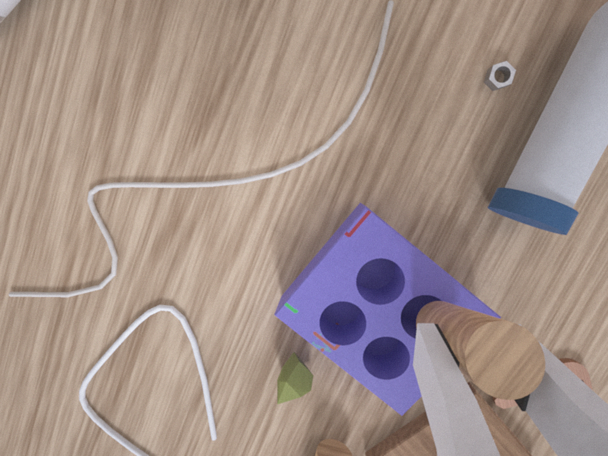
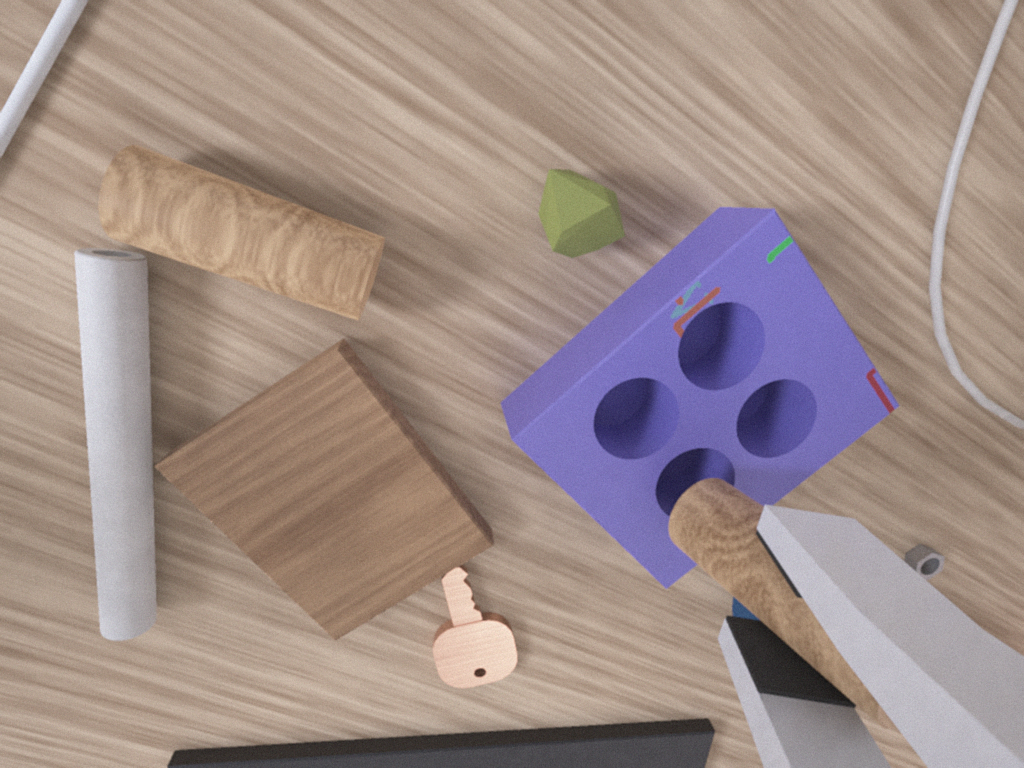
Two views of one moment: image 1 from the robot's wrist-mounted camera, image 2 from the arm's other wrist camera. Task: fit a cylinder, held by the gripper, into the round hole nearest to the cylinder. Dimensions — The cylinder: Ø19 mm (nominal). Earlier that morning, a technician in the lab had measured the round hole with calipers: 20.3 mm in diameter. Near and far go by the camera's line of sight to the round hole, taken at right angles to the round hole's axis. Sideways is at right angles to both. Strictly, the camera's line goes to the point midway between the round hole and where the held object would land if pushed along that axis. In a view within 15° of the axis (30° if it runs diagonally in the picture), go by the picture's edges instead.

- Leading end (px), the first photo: [440, 324]
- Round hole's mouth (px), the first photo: [425, 317]
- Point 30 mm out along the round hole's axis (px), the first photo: [453, 356]
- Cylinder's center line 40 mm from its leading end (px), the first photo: [487, 350]
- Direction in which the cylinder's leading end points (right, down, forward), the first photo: [0.10, 0.12, 0.99]
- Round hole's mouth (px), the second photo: [695, 485]
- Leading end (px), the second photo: [701, 514]
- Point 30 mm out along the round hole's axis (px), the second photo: [767, 565]
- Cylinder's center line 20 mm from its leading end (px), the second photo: [770, 566]
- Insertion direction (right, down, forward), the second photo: [-0.13, -0.33, 0.93]
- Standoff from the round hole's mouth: 5.9 mm
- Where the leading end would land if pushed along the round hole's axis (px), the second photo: [690, 500]
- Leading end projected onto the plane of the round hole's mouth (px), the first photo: [435, 318]
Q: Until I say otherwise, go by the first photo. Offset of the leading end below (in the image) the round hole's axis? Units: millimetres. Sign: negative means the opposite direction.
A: 0.2
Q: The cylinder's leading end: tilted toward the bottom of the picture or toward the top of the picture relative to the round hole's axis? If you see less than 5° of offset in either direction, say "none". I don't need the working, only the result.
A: Down
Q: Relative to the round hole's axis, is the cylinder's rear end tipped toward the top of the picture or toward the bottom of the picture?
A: Up
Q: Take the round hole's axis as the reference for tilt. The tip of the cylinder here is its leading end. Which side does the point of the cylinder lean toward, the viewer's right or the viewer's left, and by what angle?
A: The viewer's right, 2°
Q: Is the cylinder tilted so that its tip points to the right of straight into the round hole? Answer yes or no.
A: yes
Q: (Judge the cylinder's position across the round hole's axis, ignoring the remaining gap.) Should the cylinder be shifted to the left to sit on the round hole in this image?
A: Yes
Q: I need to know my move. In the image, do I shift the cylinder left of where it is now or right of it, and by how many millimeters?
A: Left of it, 4.2 mm
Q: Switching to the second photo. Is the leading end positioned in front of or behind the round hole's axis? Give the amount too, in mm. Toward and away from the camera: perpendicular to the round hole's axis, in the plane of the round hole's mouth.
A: Behind, 2.6 mm
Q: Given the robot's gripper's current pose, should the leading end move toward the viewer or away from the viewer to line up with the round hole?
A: Toward
